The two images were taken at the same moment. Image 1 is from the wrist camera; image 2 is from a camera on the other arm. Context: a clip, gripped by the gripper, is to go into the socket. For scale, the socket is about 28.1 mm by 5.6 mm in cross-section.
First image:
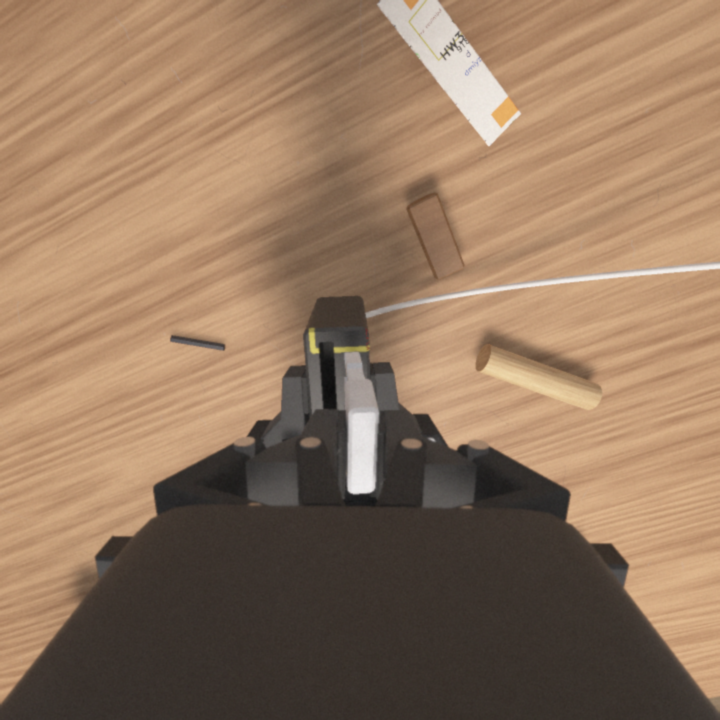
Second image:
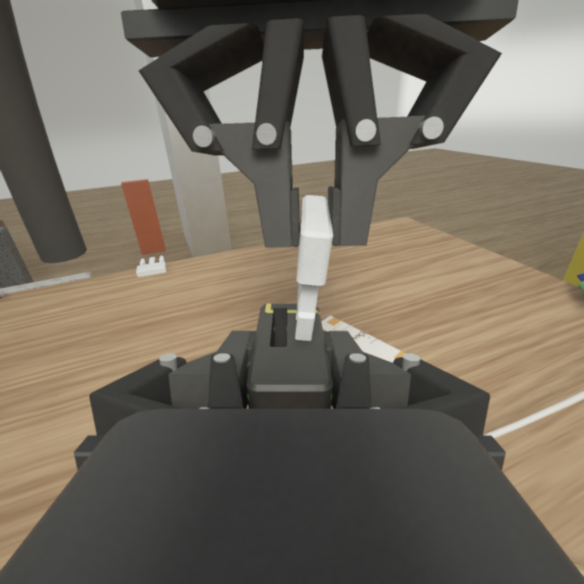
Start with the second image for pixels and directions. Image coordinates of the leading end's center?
[303, 316]

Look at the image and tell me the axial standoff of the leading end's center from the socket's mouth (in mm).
3.9 mm

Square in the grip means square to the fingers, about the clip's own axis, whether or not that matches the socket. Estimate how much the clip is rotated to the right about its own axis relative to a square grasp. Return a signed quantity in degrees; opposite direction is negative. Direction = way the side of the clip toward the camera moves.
-1

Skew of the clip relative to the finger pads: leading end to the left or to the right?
left

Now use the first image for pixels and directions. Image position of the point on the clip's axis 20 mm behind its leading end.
[356, 415]

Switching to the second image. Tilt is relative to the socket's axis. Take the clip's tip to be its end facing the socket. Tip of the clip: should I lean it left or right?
Right.

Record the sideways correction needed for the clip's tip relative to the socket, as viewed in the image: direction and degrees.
Right, 4°

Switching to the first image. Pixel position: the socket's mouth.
[328, 377]

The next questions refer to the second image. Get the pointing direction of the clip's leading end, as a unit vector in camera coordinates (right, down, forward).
[-0.07, 0.83, 0.55]

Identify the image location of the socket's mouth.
[279, 325]

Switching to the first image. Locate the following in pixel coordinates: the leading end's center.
[351, 382]

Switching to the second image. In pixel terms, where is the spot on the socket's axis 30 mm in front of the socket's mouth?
[278, 244]

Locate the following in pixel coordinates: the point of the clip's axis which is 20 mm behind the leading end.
[309, 266]

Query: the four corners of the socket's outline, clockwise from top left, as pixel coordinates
[273, 307], [287, 307], [287, 347], [269, 347]

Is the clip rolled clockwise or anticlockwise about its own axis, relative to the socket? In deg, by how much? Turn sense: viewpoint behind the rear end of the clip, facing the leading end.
clockwise, 2°

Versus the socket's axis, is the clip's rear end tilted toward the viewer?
yes

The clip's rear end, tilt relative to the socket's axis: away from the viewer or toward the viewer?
toward

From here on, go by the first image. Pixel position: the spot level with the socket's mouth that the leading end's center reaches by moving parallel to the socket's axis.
[351, 378]

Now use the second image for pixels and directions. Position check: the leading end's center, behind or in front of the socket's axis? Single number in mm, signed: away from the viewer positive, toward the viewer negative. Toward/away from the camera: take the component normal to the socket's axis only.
-0.5

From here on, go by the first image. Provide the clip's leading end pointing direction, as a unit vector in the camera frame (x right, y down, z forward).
[-0.10, -0.49, 0.87]

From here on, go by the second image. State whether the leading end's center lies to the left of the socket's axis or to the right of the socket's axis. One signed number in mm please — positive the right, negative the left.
8.6

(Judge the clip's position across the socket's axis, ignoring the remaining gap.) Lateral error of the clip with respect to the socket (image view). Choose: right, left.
Right

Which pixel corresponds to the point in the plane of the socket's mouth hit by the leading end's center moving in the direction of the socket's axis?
[303, 326]

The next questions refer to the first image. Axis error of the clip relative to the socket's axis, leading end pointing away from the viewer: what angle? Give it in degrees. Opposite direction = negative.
-9

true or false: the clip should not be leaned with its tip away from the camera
false
